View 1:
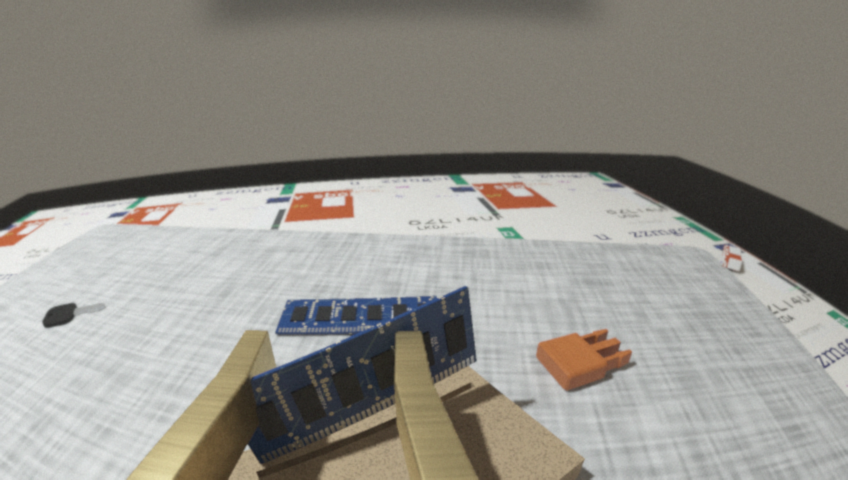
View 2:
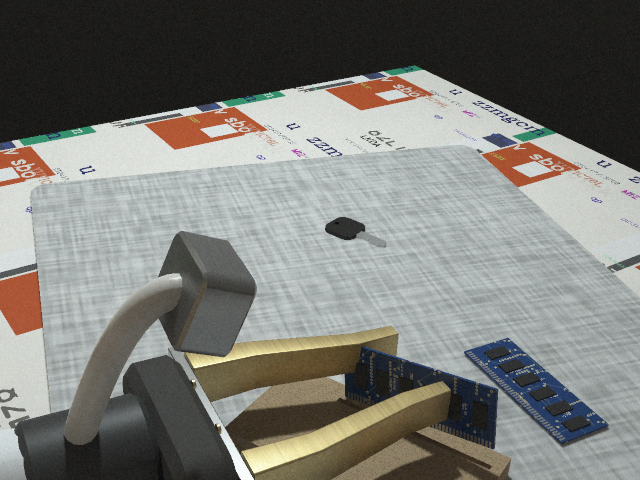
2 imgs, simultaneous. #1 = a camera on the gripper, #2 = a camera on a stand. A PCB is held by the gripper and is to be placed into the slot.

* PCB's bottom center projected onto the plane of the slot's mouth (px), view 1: [375, 425]
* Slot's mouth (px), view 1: [374, 429]
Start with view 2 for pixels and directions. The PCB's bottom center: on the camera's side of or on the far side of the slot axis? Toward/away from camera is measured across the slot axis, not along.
Far side
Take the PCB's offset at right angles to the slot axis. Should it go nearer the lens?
Yes
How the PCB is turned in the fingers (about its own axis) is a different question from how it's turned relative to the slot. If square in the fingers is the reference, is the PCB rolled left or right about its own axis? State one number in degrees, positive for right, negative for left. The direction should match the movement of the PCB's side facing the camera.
28
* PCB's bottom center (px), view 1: [374, 413]
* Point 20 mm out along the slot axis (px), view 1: [370, 390]
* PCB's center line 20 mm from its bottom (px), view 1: [360, 371]
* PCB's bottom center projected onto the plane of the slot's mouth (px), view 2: [415, 430]
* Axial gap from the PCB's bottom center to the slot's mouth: 6.5 mm
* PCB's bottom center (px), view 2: [416, 421]
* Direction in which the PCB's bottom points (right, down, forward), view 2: [0.03, 0.93, 0.37]
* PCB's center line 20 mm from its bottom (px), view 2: [416, 388]
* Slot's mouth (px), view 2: [411, 431]
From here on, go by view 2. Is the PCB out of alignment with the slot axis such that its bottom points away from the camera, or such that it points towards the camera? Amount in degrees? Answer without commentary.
7° towards
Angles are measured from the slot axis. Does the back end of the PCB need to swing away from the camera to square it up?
No
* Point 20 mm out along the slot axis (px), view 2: [414, 402]
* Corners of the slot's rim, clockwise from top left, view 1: [257, 471], [469, 382], [474, 386], [260, 477]
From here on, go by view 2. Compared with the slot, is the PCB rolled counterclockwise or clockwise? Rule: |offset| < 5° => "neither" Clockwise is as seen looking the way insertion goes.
neither
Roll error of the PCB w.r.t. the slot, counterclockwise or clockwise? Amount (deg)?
3° clockwise
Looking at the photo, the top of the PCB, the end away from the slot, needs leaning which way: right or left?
right
